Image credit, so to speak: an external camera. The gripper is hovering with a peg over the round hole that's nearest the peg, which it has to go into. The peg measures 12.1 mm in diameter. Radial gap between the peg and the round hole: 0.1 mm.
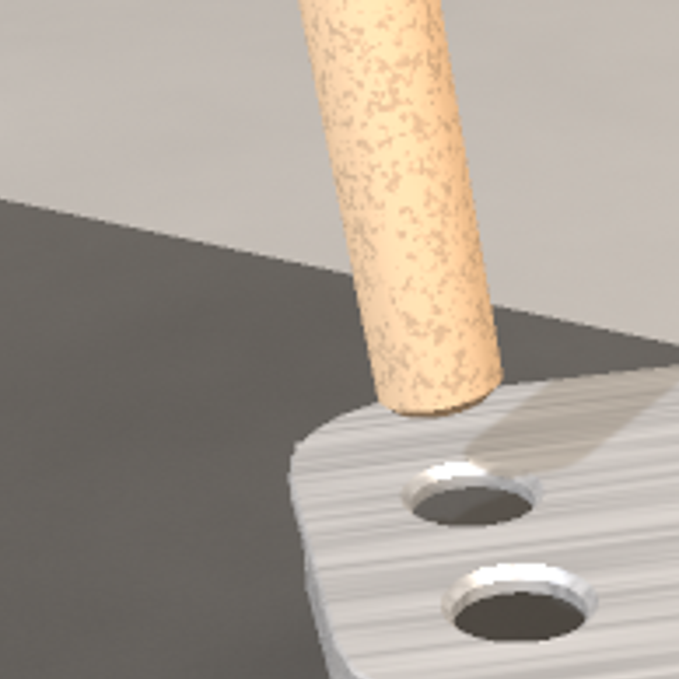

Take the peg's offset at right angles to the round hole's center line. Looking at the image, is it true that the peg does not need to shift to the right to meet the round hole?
No

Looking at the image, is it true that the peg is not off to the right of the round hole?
Yes

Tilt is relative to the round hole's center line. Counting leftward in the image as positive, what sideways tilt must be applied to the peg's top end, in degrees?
-7.9°

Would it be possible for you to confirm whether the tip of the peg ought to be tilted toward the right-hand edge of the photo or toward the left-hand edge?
It ought to be tilted toward the left-hand edge.

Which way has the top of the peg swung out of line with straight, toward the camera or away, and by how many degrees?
Away from the camera, 3.0°
